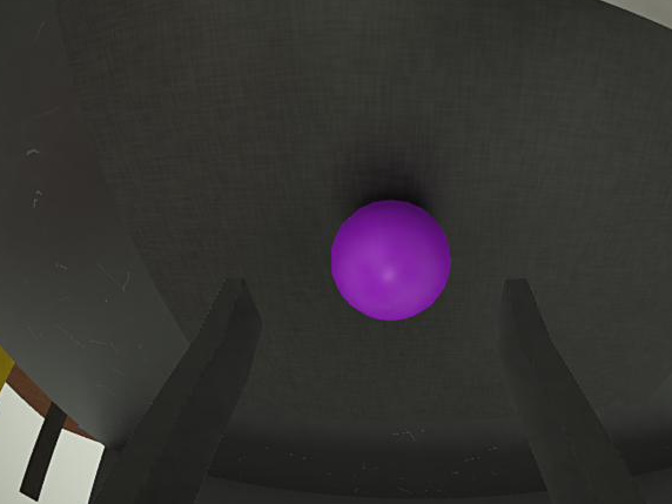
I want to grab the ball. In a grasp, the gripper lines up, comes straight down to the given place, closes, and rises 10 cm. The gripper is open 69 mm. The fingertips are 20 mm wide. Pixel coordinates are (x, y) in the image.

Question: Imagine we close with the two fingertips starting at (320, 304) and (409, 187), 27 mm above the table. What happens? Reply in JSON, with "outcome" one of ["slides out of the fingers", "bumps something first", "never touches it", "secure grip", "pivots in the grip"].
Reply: {"outcome": "secure grip"}
